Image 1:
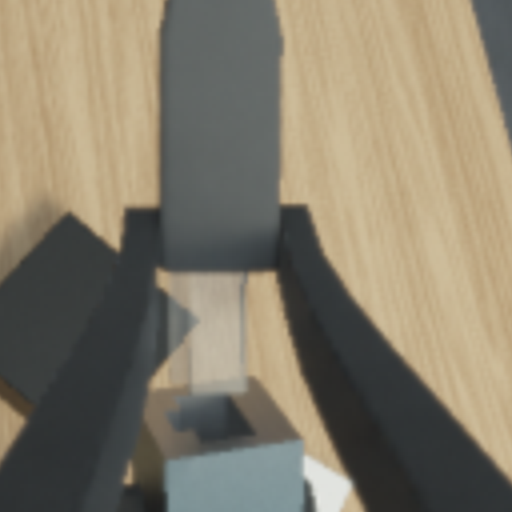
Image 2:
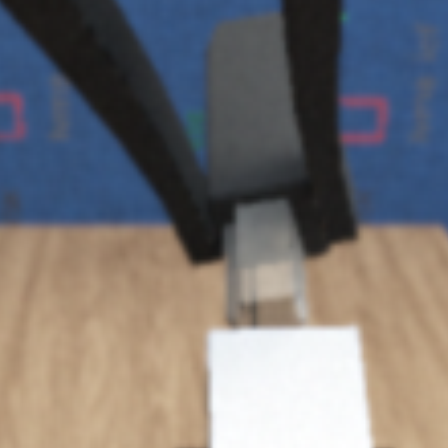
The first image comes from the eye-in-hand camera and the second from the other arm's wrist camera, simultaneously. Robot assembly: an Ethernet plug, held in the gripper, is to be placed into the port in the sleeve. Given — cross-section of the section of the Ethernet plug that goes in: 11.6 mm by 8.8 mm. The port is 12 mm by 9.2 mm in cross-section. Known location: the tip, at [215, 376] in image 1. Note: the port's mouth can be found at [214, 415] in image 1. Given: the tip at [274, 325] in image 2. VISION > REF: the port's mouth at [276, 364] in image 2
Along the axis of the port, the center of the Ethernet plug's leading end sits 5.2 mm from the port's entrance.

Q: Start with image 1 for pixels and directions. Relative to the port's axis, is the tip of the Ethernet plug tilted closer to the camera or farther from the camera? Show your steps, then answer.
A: If it were straight, the Ethernet plug would be seen about 63° from end-on
It's seen about 70° from end-on
Its back end leans 70 - 63 = 7° farther from the camera, so its tip points closer to the camera
Answer: closer
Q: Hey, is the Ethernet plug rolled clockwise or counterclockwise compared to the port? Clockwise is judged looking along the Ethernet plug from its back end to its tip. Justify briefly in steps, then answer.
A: Across its tip, its midline runs from [179, 376] to [251, 376]
Matched to the port, that would run from [180, 380] to [249, 373]
So it's rolled about 16° clockwise
Answer: clockwise
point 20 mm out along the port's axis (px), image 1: [214, 262]
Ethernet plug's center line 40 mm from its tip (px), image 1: [218, 48]
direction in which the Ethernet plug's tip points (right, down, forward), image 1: [0.00, 0.99, 0.16]
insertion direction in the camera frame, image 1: [0.00, 0.96, 0.27]
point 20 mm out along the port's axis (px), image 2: [265, 224]
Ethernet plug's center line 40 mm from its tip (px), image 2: [264, 89]
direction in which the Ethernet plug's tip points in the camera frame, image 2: [0.02, 0.84, -0.54]
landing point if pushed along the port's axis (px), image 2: [277, 363]
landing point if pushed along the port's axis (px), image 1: [215, 415]
